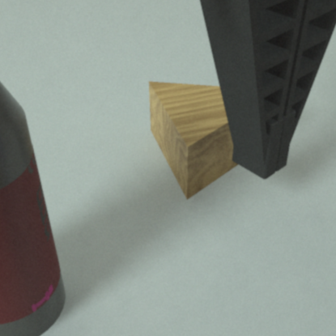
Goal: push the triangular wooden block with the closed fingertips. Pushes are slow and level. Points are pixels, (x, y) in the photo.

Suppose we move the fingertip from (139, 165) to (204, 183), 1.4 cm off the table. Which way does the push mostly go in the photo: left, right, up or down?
right

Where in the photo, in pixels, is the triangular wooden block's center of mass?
(204, 130)

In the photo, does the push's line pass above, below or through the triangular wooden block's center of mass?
Below it

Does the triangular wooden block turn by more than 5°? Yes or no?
Yes
